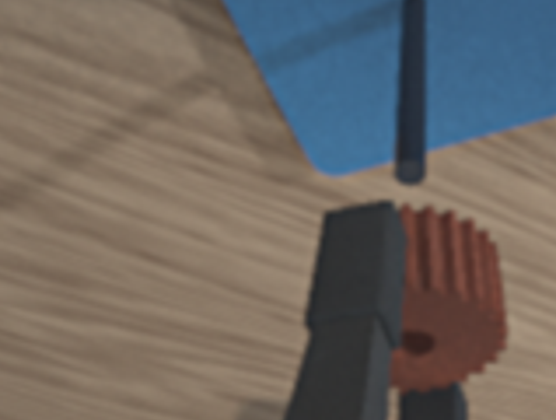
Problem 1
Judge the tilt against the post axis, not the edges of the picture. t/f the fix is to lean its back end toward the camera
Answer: true
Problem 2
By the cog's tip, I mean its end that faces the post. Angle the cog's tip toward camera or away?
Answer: away
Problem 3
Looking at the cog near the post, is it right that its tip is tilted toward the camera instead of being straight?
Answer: Yes
